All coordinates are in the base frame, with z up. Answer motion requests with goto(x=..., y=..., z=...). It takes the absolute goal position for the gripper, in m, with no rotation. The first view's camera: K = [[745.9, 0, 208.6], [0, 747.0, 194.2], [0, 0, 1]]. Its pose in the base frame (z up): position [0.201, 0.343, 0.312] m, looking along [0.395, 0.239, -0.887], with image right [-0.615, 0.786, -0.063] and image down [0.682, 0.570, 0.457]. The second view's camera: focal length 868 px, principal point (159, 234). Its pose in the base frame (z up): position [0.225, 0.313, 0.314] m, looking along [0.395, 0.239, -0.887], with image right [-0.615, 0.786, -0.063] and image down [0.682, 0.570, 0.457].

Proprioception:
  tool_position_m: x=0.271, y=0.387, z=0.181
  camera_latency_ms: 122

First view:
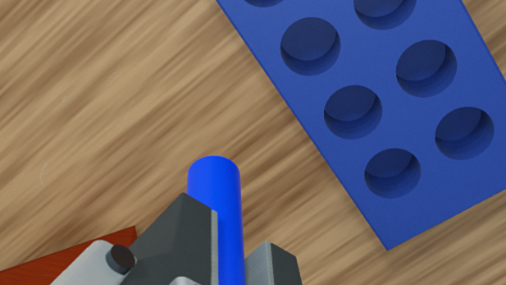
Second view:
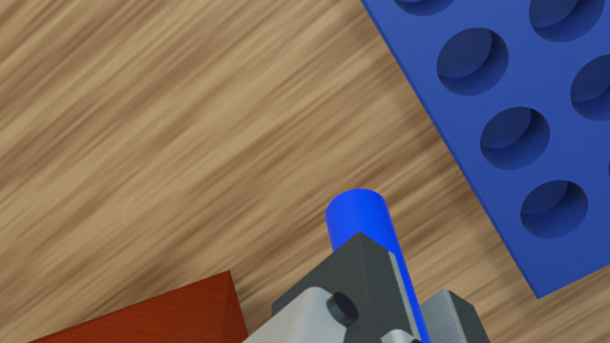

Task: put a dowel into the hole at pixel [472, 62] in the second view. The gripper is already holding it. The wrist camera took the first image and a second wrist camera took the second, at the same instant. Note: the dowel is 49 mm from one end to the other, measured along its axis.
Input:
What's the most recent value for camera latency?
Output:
122 ms

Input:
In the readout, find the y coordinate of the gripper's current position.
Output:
0.387 m

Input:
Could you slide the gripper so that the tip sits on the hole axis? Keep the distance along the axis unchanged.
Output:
goto(x=0.236, y=0.387, z=0.181)
